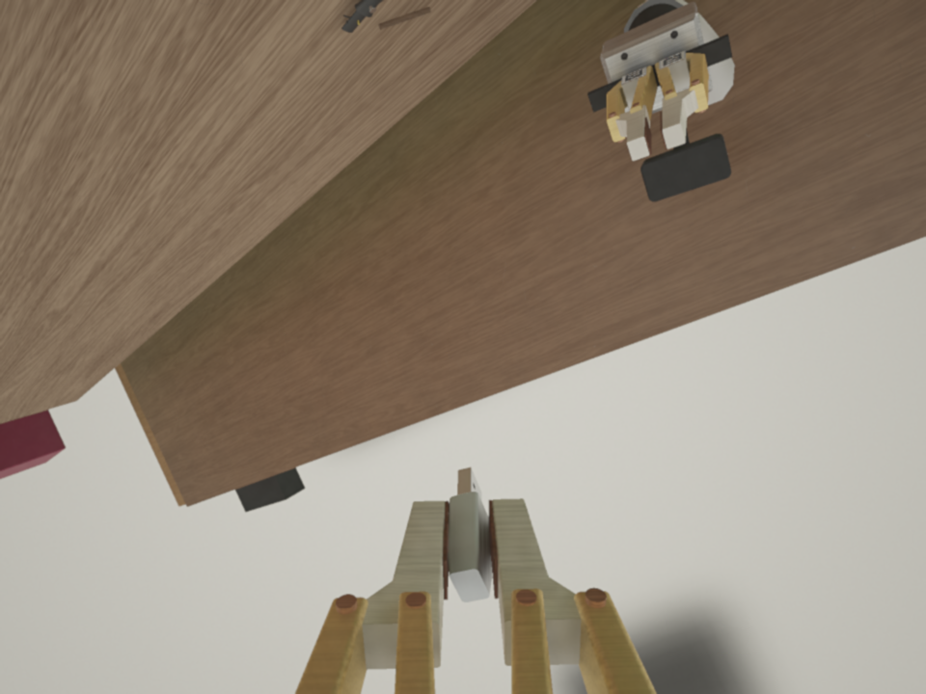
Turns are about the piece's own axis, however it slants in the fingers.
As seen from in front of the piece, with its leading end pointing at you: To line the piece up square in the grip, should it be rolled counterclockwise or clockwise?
Counterclockwise
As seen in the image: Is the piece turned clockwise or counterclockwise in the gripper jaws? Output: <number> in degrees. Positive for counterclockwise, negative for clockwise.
16.9
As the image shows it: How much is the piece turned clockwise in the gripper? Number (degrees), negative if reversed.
-16.9
